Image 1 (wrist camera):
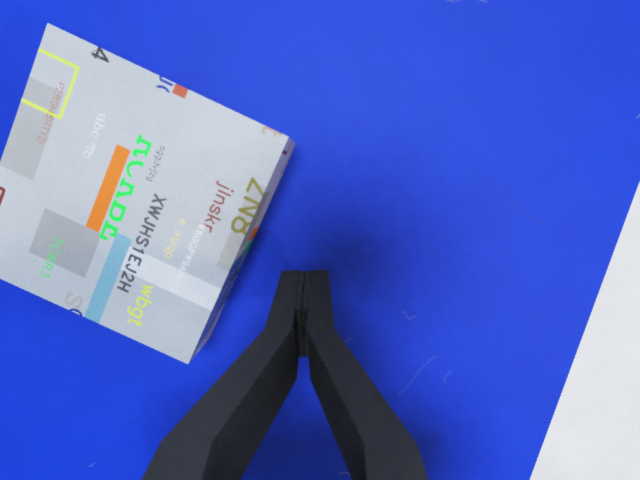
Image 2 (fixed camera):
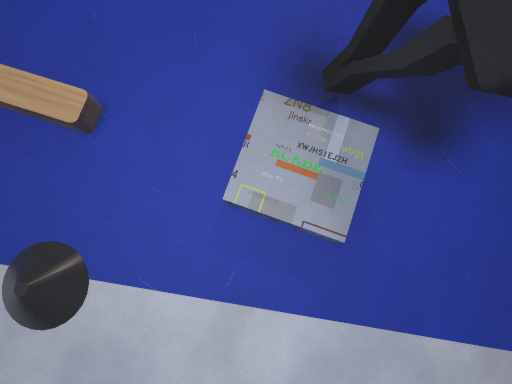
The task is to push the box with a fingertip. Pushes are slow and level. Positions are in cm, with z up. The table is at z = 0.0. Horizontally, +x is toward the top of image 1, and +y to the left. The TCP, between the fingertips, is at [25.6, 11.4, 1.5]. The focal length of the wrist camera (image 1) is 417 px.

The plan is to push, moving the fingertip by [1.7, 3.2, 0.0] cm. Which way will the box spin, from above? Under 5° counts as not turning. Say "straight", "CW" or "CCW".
straight
